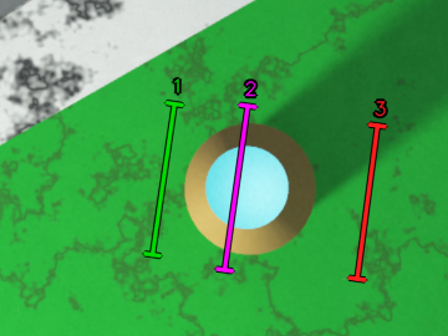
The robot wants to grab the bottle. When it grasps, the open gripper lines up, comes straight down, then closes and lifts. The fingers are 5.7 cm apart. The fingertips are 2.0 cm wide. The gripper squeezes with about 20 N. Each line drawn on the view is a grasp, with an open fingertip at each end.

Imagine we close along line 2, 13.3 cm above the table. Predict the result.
It's held firmly, and lifts cleanly.
